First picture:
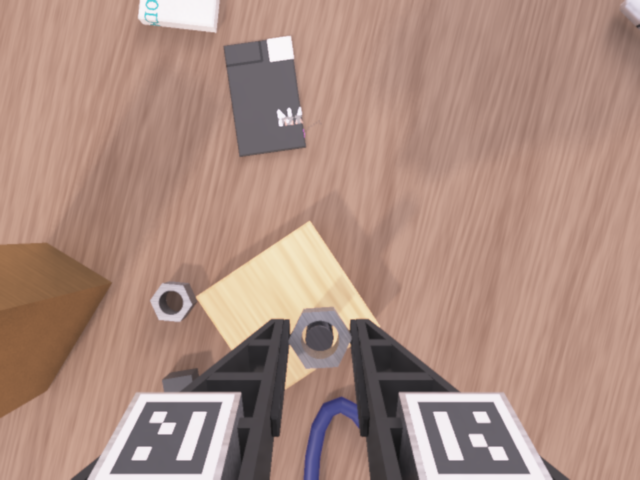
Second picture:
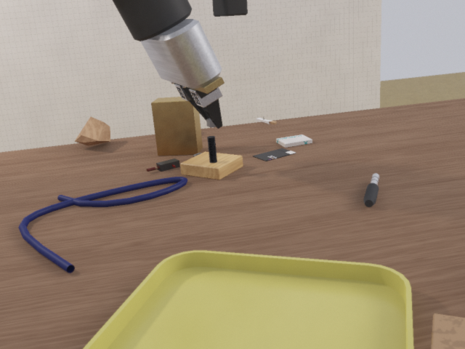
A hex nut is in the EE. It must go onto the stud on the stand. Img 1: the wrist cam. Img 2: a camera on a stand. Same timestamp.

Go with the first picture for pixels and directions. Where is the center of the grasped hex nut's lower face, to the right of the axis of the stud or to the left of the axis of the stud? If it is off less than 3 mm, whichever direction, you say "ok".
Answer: ok
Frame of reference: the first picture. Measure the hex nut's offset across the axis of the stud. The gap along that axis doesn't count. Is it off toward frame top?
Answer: Yes
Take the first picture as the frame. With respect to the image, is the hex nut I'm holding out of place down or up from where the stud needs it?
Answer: up
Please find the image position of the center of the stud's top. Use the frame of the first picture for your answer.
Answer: (319, 339)
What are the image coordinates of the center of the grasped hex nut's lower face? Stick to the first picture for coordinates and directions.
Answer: (320, 333)
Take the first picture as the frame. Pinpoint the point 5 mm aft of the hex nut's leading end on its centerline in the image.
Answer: (320, 338)
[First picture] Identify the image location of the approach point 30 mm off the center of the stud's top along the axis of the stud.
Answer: (319, 382)
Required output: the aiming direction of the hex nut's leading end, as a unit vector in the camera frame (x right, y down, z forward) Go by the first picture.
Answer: [0.00, 0.02, 1.00]
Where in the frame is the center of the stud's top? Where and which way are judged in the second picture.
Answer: (211, 136)
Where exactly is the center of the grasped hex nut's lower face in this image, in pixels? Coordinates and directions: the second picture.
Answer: (214, 125)
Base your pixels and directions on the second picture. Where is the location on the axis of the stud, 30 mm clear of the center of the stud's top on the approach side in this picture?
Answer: (208, 106)
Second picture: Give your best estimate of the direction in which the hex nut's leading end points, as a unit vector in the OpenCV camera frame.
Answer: [0.04, 0.95, 0.30]
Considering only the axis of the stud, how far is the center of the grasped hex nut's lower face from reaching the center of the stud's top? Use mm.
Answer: 10.0 mm
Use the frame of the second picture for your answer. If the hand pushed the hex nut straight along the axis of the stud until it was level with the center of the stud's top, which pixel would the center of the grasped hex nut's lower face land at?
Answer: (215, 136)
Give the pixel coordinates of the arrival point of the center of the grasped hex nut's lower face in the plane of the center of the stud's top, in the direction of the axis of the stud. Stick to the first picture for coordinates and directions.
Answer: (320, 323)
